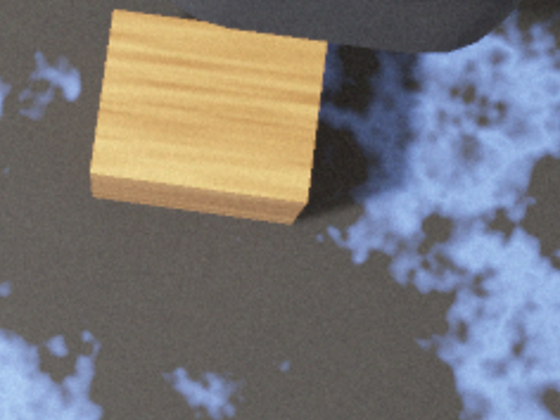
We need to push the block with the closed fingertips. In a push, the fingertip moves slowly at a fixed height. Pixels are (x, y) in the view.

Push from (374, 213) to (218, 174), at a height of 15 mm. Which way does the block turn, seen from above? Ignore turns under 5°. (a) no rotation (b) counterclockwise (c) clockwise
c
